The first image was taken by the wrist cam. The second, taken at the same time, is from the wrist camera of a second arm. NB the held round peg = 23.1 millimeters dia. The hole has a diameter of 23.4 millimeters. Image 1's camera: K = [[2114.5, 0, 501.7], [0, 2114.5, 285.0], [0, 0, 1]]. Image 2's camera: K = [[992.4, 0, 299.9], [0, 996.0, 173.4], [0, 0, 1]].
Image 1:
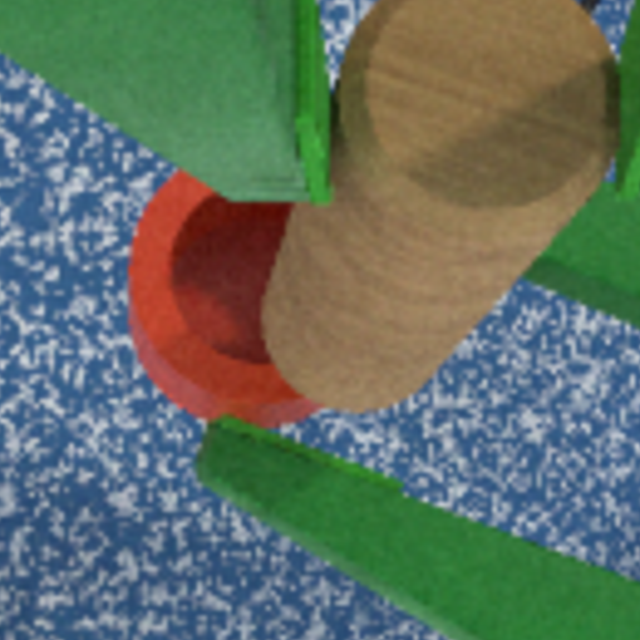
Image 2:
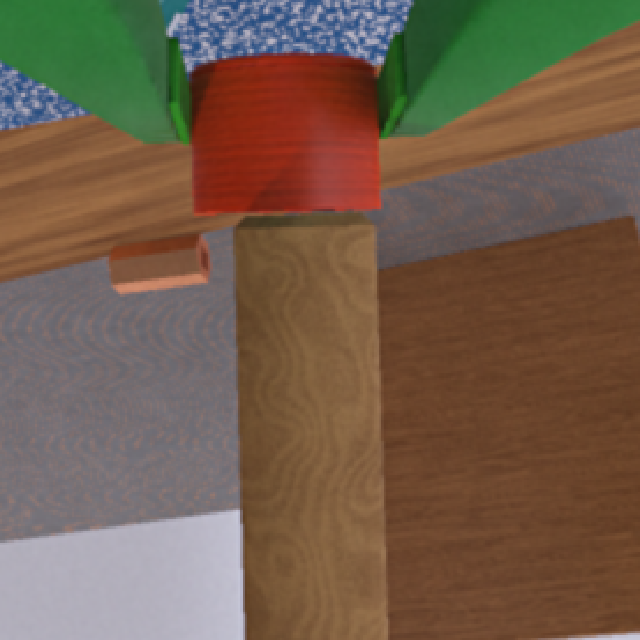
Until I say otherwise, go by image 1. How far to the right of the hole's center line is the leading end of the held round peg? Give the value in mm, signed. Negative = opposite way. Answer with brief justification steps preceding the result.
Leading end at [354, 322], hole at [264, 271]
Gap along the axis ≈ 0.7 mm
Pushed straight in, it lands at [353, 323]
Its miss has a component of 90.2 px right
Scale that way ≈ 8.1 px/mm
Offset = 90.2 / 8.1 = 11.1 mm
Final answer: 11.1
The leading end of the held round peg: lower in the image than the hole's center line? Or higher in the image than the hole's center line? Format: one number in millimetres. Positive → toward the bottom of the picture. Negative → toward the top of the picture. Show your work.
Leading end at [354, 322], hole at [264, 271]
Gap along the axis ≈ 0.7 mm
Pushed straight in, it lands at [353, 323]
Its miss has a component of 49.2 px toward the bottom of the picture
Scale that way ≈ 7.94 px/mm
Offset = 49.2 / 7.94 = 6.2 mm
Final answer: 6.2
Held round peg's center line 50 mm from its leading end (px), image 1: [407, 230]
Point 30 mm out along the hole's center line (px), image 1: [283, 214]
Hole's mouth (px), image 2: [286, 211]
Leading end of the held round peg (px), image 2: [303, 214]
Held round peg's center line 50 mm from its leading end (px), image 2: [312, 526]
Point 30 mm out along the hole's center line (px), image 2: [291, 383]
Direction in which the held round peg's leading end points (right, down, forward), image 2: [-0.03, -1.00, 0.05]
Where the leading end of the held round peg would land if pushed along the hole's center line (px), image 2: [303, 209]
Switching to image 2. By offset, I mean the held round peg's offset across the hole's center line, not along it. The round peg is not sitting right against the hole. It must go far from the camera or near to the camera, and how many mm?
Far from the camera, by 12.4 mm.
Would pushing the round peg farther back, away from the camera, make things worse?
No
